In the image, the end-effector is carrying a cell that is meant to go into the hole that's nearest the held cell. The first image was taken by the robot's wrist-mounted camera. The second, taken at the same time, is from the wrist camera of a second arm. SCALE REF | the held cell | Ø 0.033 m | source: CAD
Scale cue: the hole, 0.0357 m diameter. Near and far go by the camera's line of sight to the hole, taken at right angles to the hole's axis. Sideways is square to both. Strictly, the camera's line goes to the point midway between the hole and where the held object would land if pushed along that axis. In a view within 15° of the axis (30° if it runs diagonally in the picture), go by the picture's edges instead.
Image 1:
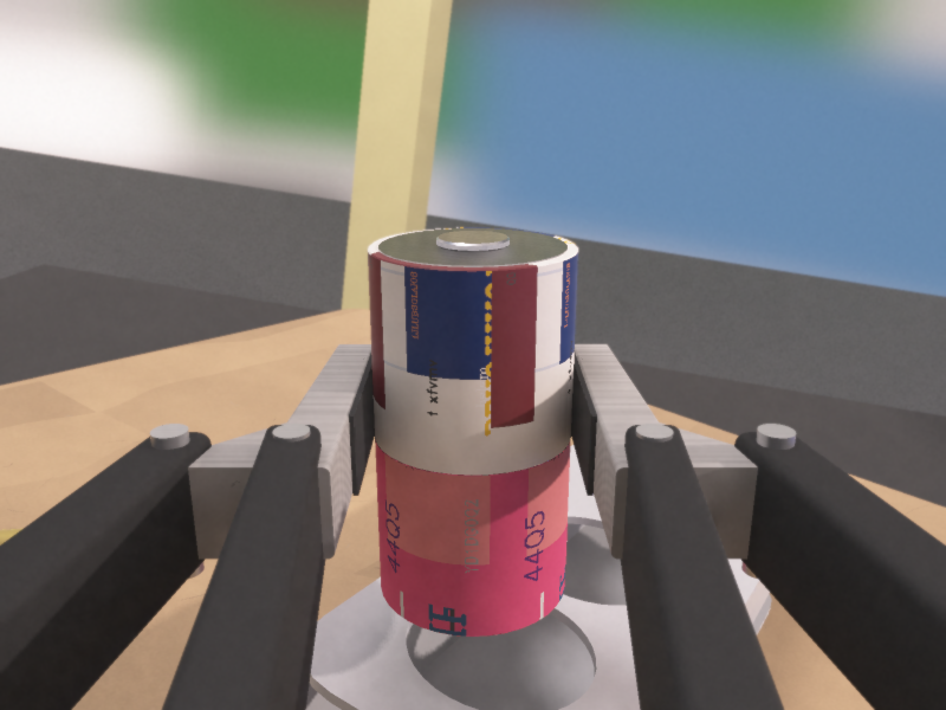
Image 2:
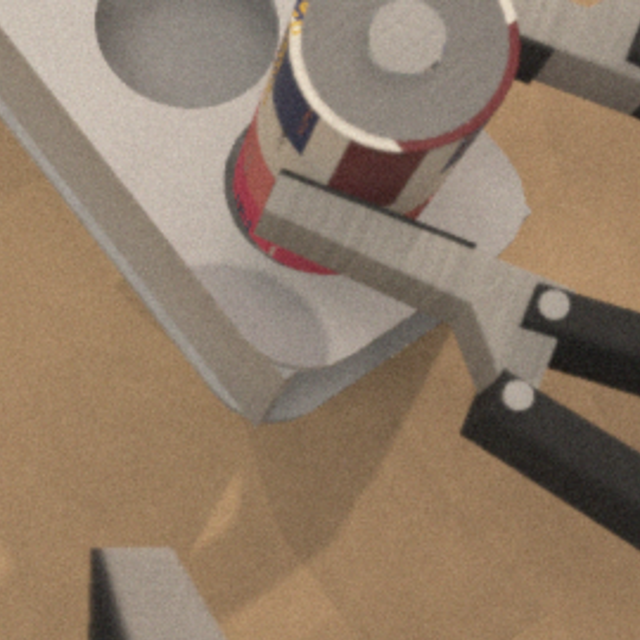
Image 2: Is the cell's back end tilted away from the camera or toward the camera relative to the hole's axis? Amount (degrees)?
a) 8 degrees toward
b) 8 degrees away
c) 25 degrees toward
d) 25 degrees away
a

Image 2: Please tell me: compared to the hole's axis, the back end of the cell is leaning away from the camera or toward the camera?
Toward
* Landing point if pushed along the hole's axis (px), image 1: (462, 643)
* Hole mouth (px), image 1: (501, 645)
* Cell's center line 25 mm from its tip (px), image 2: (354, 134)
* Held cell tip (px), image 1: (472, 580)
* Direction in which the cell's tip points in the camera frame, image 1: [0.00, 0.95, 0.32]

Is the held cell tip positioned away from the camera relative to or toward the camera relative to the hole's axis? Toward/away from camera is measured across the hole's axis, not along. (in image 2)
Toward

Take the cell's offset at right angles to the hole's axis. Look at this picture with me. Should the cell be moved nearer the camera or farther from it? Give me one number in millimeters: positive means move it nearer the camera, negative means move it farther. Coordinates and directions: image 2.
-7 mm
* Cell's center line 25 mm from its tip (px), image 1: (472, 453)
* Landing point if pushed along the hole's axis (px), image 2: (308, 219)
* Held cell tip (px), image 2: (326, 186)
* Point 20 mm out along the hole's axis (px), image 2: (344, 134)
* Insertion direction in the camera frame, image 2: [-0.02, 0.24, 0.97]
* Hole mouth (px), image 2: (318, 186)
